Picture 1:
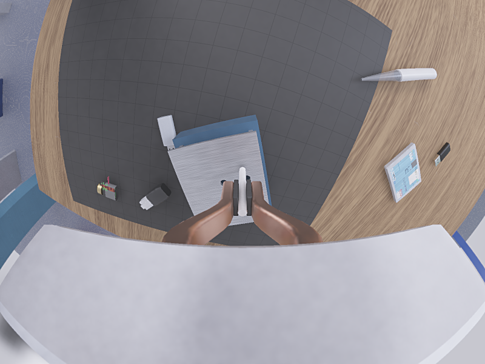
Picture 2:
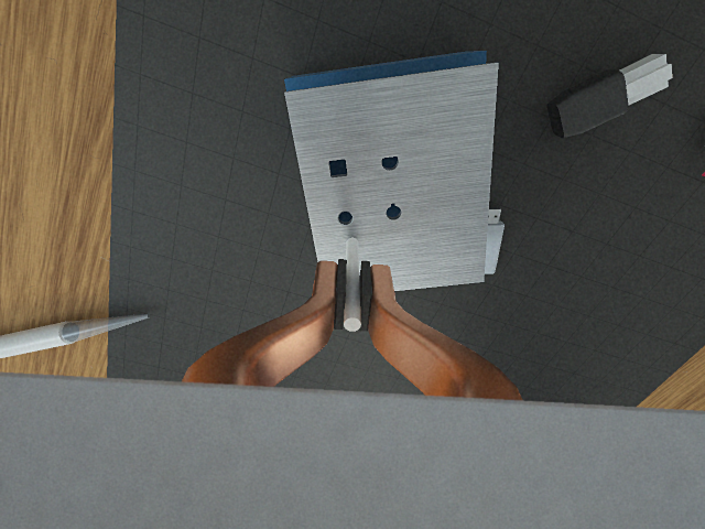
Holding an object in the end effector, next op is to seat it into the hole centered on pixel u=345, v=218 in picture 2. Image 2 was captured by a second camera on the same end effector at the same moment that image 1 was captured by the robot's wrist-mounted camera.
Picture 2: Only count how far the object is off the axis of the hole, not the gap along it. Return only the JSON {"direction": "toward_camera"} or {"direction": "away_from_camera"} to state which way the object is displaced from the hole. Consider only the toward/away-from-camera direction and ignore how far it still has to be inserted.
{"direction": "away_from_camera"}

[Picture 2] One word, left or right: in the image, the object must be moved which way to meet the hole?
left

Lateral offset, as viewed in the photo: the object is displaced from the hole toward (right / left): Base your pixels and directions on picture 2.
Right
